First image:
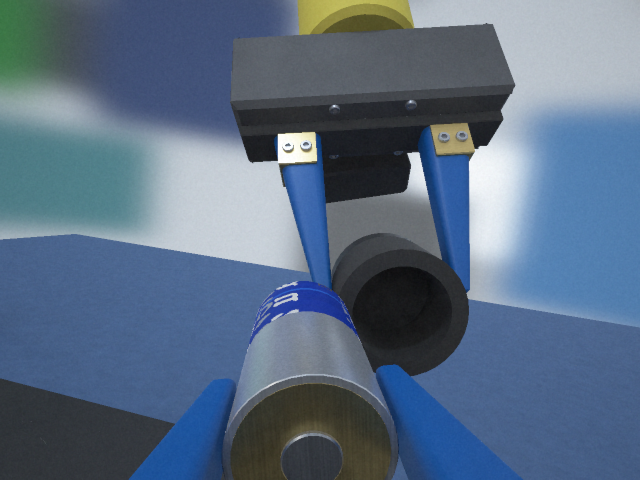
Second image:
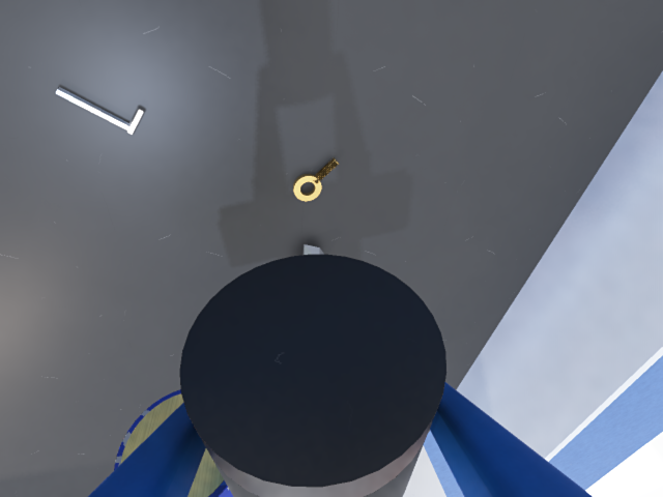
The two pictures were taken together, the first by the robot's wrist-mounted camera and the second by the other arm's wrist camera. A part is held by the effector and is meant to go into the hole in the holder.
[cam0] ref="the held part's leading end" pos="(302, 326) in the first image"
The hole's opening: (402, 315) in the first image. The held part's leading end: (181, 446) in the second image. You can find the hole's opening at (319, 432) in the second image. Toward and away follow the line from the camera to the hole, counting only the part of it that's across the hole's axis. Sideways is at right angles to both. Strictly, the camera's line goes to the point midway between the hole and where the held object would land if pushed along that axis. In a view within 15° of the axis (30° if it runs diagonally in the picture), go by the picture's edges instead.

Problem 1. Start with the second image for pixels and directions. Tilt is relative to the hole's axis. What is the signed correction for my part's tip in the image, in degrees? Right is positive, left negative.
3°
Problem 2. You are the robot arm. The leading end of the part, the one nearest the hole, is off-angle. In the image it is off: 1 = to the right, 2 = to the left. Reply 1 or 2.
2
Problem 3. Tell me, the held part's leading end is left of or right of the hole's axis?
left
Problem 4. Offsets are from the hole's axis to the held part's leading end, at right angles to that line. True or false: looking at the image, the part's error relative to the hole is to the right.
False
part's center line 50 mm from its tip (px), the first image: (309, 419)
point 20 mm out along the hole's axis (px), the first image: (417, 339)
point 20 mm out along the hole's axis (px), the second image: (321, 461)
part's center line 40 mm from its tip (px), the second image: (220, 493)
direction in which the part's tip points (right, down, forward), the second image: [-0.06, -0.73, -0.68]
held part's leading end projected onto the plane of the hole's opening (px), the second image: (178, 441)
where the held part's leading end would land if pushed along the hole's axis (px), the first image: (303, 323)
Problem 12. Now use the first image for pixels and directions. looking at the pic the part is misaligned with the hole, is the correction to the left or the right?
to the right
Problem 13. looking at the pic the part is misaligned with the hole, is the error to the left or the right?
to the left
